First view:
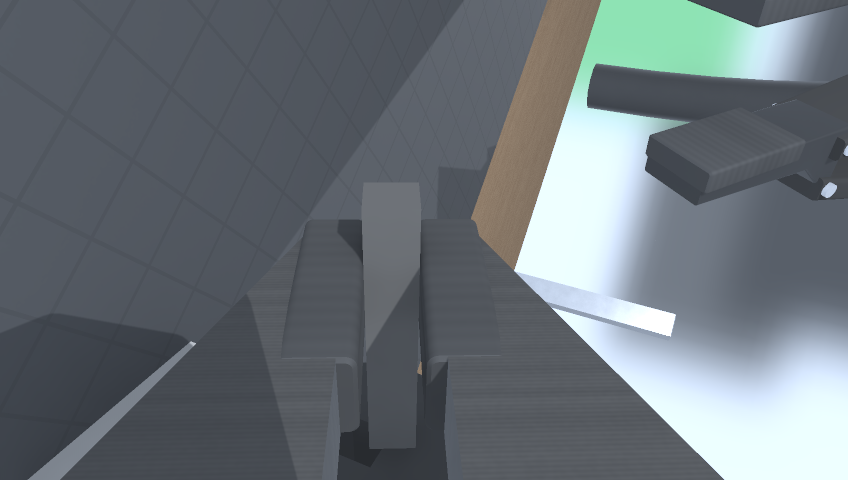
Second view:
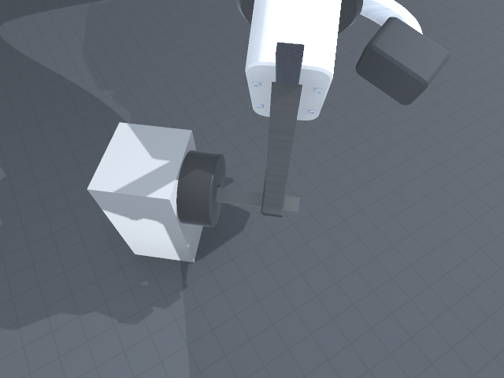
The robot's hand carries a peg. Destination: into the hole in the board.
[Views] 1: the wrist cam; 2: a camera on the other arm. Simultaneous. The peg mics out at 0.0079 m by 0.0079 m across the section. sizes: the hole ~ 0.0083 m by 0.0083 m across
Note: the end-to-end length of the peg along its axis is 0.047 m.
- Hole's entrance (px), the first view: (360, 440)
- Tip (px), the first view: (392, 430)
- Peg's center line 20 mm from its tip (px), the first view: (392, 343)
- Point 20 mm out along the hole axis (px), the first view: (357, 353)
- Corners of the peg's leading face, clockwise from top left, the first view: (370, 413), (414, 412), (415, 448), (369, 449)
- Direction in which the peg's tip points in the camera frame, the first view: [-0.02, 0.86, 0.52]
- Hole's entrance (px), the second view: (217, 193)
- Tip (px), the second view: (217, 194)
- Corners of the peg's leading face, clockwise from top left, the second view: (217, 187), (219, 188), (217, 202), (215, 201)
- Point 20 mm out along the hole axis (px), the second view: (251, 197)
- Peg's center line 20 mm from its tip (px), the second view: (252, 199)
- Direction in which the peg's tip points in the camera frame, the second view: [-0.99, -0.12, 0.08]
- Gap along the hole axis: 1.0 mm
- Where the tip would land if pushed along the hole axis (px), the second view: (215, 194)
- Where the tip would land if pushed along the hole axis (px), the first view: (392, 434)
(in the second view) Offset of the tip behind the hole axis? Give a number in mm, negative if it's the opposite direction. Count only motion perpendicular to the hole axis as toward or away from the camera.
-5.6
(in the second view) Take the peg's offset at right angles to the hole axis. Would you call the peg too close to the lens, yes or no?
Yes
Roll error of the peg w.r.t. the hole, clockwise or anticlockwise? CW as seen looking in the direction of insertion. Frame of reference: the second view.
Anticlockwise
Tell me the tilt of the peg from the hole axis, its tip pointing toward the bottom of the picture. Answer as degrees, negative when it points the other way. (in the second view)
0
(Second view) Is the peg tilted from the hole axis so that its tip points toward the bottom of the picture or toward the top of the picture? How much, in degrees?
0°
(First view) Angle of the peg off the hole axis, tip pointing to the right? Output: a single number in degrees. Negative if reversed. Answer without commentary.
0
